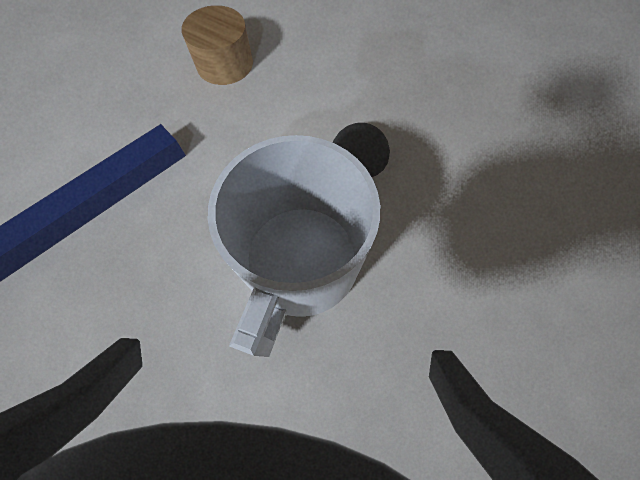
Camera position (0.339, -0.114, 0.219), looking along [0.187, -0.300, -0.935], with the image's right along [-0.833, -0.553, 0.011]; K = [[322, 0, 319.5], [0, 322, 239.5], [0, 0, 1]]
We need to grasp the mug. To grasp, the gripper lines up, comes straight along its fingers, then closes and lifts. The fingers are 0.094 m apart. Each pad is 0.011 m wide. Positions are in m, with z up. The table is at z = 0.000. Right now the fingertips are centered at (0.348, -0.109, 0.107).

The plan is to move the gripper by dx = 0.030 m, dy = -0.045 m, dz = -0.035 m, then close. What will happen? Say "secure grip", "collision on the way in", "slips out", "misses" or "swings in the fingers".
secure grip
